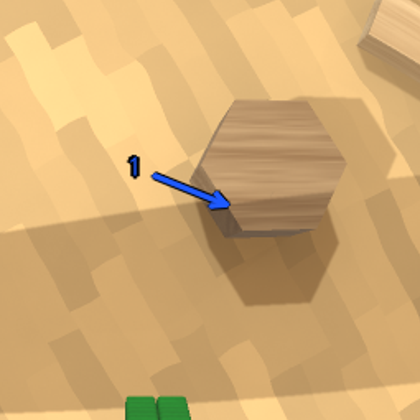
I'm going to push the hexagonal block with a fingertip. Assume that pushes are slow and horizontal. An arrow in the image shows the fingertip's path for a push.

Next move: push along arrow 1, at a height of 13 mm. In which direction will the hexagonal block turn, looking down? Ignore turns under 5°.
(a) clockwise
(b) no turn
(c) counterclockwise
c
